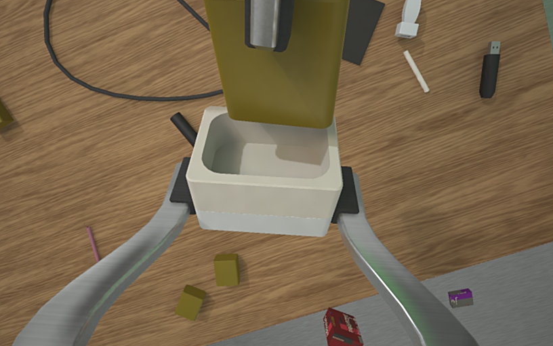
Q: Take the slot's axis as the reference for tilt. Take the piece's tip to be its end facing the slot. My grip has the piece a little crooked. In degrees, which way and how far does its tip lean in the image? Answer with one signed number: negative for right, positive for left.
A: -5°
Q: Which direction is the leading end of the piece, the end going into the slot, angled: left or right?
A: right
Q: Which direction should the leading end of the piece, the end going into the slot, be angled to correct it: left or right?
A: left
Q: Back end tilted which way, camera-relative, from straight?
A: Toward the camera.
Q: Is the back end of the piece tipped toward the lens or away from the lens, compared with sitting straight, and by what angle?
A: Toward the lens, 3°
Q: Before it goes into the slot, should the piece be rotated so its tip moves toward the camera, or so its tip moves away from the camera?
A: It should be rotated so its tip moves toward the camera.
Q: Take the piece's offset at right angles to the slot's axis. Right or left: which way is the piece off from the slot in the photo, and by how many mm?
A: Right, 3.7 mm
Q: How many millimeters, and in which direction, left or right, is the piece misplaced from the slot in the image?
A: 3.7 mm, right
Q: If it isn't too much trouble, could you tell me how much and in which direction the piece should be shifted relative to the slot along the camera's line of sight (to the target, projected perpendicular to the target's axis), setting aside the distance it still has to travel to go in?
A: 8.2 mm toward the camera
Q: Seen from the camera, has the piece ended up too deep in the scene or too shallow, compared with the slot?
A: Too deep
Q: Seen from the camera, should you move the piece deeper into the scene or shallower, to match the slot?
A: Shallower
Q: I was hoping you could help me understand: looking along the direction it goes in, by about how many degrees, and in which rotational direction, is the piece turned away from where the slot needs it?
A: 8° clockwise
